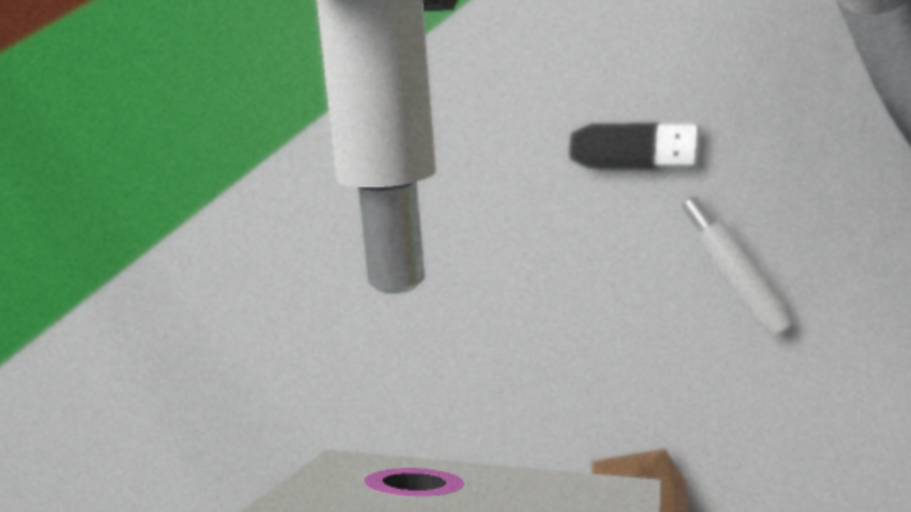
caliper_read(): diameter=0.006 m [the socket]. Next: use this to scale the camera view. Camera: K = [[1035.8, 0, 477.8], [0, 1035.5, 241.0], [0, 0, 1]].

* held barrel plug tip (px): [397, 287]
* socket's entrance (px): [414, 481]
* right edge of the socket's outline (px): [446, 482]
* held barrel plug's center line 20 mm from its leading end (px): [377, 77]
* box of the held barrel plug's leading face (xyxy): [377, 280, 417, 293]
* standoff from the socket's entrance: 18 mm
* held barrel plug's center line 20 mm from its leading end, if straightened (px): [405, 76]
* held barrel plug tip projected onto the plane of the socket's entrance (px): [389, 470]

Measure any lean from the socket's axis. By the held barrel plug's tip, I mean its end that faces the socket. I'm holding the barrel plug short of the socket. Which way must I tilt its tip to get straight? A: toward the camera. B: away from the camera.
A

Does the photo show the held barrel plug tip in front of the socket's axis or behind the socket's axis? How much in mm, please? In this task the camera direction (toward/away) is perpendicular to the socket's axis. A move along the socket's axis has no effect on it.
behind, 4 mm

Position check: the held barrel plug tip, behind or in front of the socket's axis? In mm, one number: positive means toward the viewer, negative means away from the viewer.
-4
